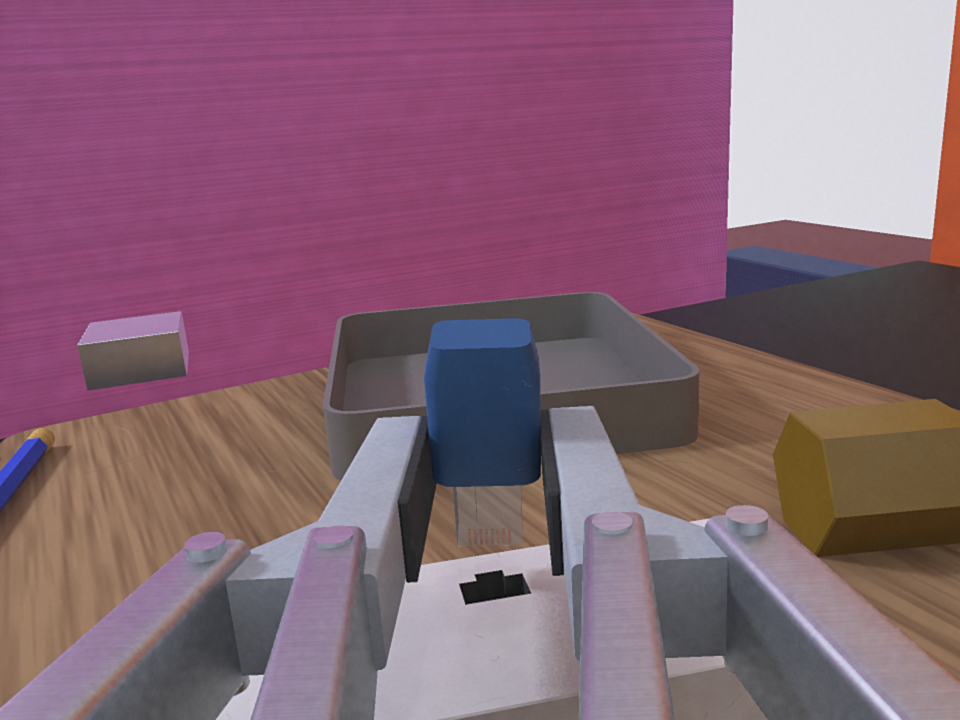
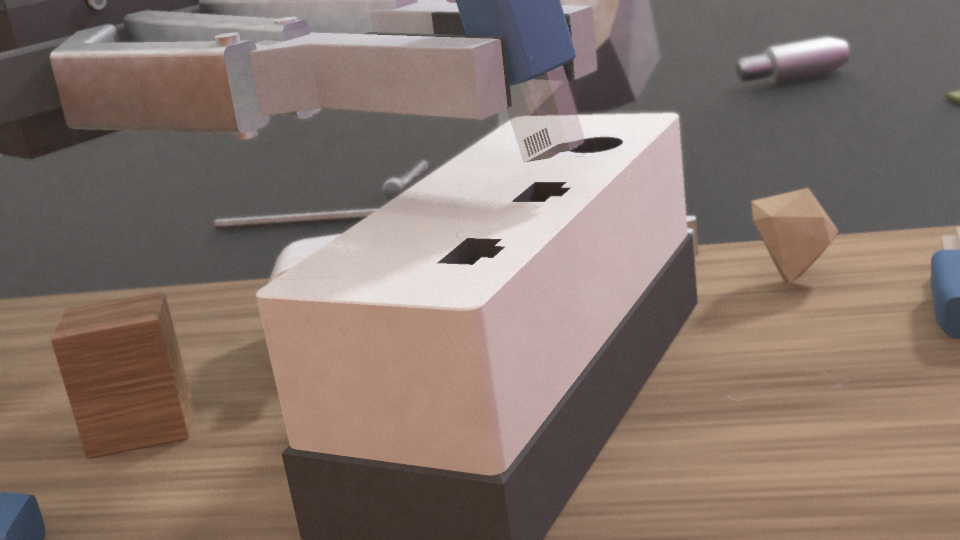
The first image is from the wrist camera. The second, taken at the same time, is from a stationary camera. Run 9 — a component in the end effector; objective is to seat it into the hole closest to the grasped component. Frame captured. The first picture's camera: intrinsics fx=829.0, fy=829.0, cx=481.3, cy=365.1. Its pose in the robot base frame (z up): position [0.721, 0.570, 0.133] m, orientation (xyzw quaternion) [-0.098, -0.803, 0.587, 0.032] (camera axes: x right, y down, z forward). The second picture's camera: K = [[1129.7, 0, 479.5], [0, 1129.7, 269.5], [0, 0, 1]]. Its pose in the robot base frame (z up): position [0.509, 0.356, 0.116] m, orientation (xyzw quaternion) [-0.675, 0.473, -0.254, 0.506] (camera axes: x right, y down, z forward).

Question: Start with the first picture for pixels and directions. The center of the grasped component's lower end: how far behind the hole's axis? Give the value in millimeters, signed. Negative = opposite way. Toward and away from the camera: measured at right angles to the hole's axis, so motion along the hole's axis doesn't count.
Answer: 5
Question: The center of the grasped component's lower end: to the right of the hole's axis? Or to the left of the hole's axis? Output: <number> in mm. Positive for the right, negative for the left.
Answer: 0
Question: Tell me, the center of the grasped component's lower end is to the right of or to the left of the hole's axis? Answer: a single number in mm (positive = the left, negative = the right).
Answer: 0
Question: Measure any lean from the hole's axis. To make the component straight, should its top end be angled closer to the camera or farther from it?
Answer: It should be angled farther from the camera.
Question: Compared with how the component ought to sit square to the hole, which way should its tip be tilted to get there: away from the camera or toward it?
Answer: Toward it
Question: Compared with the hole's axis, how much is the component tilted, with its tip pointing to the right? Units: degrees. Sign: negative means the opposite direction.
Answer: -1
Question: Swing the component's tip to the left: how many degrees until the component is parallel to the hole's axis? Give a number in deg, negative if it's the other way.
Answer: -1
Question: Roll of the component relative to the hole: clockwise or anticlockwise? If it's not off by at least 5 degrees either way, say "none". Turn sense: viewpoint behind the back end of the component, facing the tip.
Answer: clockwise
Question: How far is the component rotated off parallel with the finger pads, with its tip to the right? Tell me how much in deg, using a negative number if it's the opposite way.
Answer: -2
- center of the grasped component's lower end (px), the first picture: [490, 534]
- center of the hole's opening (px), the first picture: [494, 588]
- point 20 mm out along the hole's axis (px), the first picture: [487, 487]
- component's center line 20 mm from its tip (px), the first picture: [485, 443]
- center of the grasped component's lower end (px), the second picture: [554, 150]
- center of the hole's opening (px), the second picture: [539, 191]
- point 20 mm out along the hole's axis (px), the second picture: [527, 90]
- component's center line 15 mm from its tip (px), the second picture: [531, 74]
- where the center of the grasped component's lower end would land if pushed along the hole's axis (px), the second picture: [559, 193]
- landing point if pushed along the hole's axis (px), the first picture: [493, 574]
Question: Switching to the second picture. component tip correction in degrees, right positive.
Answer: -10
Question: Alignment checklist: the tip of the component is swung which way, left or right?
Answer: right
